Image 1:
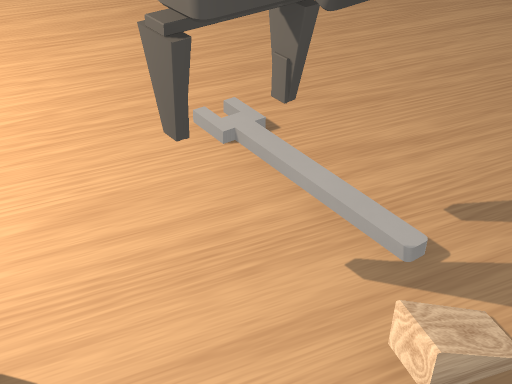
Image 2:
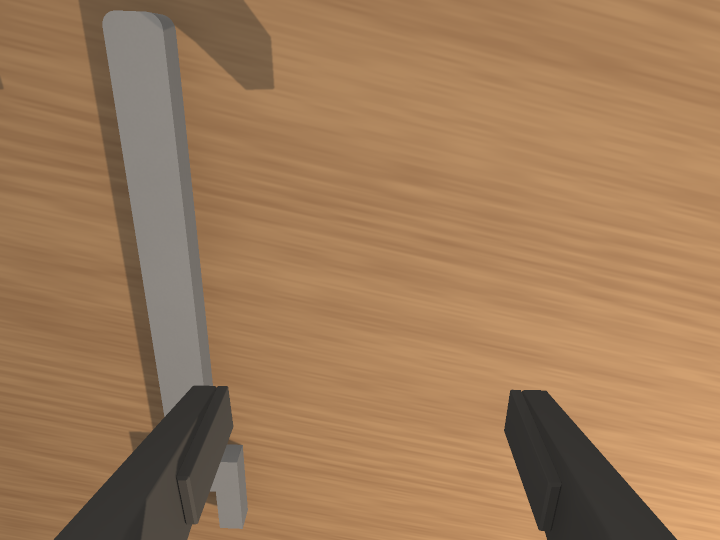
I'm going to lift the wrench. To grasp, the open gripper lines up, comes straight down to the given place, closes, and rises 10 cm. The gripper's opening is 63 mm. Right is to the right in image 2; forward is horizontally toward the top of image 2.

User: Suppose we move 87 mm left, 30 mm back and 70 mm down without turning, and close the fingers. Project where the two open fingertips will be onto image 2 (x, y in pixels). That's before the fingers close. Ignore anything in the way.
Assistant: (62, 346) and (224, 348)

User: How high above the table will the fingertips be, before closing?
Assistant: 7 mm

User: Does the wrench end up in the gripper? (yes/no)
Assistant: yes
